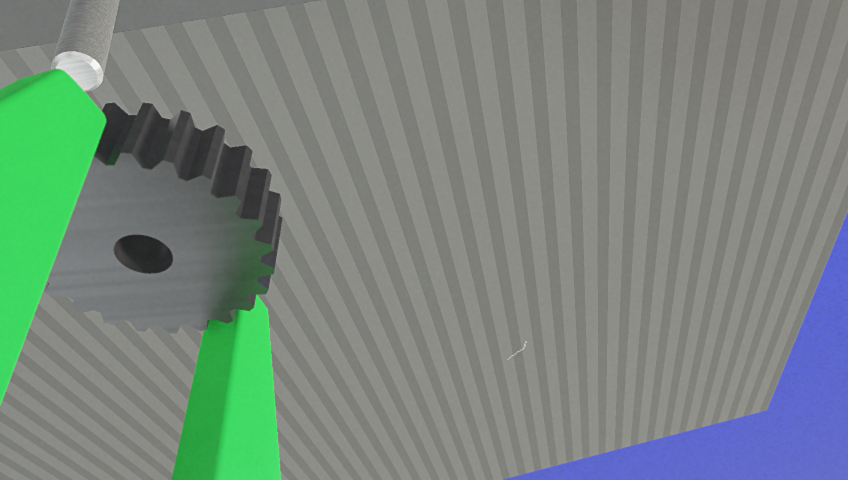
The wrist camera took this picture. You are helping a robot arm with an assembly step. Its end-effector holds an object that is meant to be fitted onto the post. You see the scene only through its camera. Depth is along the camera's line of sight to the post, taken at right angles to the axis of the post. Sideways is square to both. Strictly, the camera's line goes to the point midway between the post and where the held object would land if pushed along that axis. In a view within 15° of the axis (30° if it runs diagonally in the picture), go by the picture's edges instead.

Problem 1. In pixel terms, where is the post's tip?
(76, 74)
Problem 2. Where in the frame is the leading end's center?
(161, 203)
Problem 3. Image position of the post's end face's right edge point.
(97, 79)
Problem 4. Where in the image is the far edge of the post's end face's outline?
(75, 89)
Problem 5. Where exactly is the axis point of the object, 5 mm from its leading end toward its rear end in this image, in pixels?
(150, 233)
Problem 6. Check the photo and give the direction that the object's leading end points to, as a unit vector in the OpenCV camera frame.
[-0.04, -0.71, 0.70]
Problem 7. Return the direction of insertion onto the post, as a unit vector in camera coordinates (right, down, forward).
[-0.18, -0.73, 0.66]
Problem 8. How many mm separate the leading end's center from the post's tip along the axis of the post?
16.4 mm
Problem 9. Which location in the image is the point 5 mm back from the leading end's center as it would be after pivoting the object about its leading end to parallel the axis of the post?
(158, 234)
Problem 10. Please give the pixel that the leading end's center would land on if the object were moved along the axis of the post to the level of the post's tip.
(169, 115)
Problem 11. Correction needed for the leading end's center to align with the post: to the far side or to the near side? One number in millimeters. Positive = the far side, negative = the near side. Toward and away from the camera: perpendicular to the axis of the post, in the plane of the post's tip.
-3.0
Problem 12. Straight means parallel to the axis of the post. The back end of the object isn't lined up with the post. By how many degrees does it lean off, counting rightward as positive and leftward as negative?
-8.9°
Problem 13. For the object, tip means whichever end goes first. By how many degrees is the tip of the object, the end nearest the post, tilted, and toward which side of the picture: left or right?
8.9° to the right
